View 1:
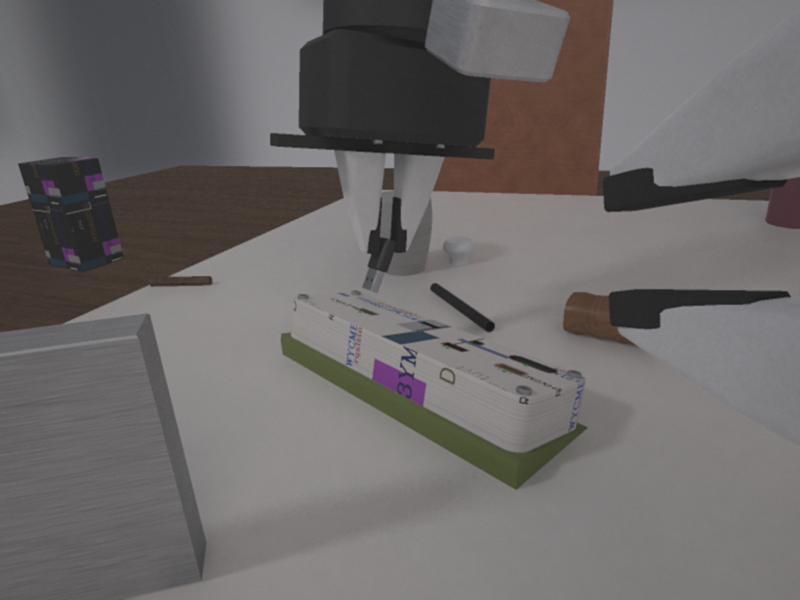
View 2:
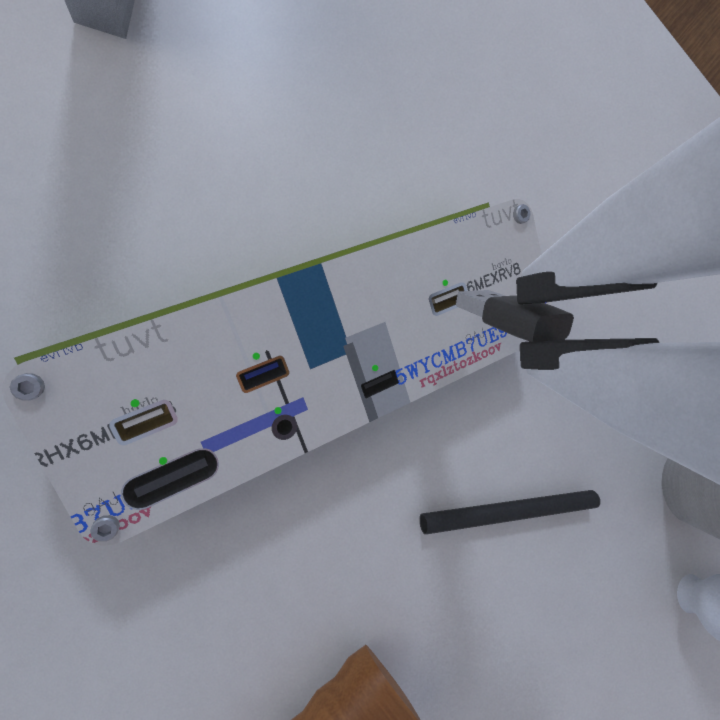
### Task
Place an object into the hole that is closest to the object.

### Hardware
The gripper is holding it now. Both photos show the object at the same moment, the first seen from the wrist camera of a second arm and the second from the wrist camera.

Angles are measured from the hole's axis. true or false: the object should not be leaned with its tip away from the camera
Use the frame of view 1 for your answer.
false

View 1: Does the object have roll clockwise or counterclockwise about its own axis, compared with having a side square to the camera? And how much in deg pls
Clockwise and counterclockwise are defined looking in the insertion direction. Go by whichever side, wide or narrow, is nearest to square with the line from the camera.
counterclockwise, 27 degrees

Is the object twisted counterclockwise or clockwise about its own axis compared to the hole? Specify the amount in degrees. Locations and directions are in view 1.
clockwise, 17 degrees

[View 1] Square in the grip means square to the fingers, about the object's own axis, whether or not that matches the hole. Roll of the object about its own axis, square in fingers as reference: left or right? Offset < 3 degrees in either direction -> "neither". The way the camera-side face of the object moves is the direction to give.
neither

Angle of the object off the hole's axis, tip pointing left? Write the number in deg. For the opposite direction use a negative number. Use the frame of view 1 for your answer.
12

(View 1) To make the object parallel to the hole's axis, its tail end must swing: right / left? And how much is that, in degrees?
left, 12 degrees
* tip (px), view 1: [369, 290]
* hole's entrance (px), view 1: [367, 311]
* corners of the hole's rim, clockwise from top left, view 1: [356, 309], [363, 308], [378, 314], [371, 315]
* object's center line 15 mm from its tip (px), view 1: [378, 264]
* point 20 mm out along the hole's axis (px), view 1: [371, 276]
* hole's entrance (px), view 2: [449, 298]
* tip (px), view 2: [472, 297]
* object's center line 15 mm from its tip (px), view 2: [509, 311]
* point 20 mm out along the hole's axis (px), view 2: [489, 297]
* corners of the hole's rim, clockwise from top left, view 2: [430, 297], [462, 284], [466, 300], [435, 313]
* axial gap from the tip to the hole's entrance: 12.0 mm
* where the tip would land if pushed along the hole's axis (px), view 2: [449, 299]
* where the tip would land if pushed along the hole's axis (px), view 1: [367, 311]

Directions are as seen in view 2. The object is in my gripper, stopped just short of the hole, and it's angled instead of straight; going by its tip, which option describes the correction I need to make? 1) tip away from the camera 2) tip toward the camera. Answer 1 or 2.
1

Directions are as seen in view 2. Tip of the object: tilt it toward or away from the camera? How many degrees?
Away, 5°
